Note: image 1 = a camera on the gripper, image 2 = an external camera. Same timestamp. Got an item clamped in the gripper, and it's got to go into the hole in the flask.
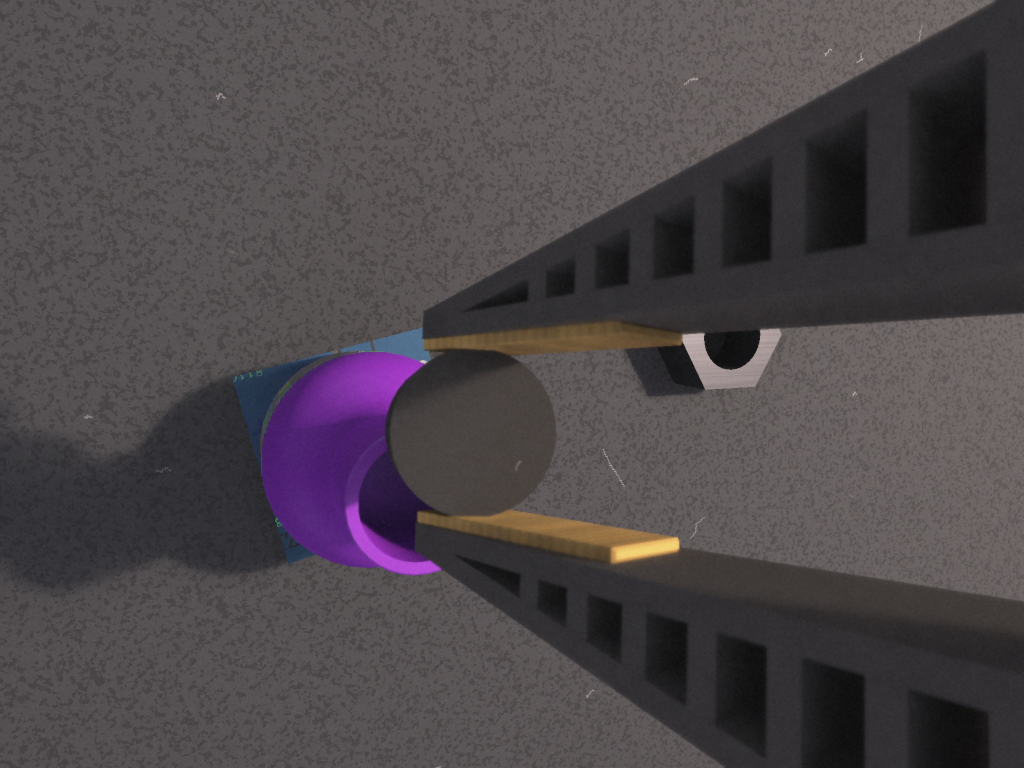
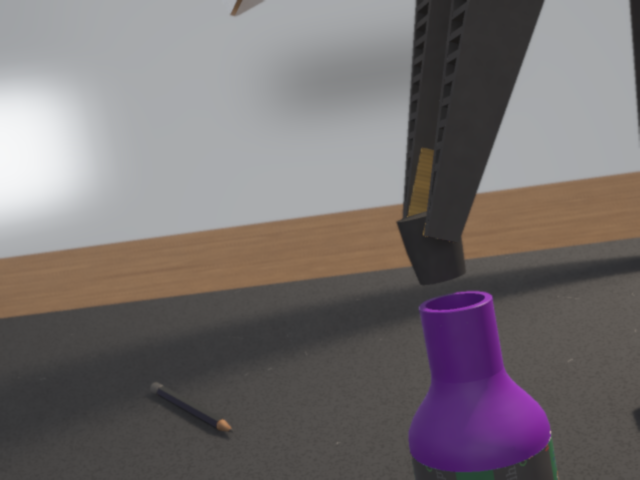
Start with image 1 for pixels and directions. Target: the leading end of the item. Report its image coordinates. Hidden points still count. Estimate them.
(441,428)
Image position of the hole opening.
(420,500)
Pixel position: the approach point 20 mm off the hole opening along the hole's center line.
(445,522)
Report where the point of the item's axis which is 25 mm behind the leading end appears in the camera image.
(469,431)
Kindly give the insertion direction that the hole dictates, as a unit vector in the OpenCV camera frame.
[-0.33, -0.04, 0.94]
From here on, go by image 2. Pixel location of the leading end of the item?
(442,278)
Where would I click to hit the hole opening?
(454,301)
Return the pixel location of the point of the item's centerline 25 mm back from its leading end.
(427,223)
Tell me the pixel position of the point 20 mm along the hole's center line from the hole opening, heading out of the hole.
(447,255)
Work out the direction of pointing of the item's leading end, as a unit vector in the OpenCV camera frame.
[0.27, 0.96, 0.07]
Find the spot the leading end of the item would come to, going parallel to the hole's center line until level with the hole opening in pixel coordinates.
(445,294)
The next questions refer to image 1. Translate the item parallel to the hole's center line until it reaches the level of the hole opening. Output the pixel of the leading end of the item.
(433,424)
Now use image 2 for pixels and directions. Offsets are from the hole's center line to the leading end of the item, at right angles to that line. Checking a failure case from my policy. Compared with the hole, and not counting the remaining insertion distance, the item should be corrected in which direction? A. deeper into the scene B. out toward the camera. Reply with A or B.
B
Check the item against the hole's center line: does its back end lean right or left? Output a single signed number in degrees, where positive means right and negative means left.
-5
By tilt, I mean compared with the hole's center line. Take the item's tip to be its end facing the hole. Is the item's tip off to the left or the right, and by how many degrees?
The right, 5°
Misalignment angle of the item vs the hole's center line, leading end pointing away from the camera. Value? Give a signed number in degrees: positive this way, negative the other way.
-3
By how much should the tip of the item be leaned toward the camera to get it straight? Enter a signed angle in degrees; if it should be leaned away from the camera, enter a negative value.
-3°
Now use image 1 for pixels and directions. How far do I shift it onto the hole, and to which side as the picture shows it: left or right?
2.6 mm to the left
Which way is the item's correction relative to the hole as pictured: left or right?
Left
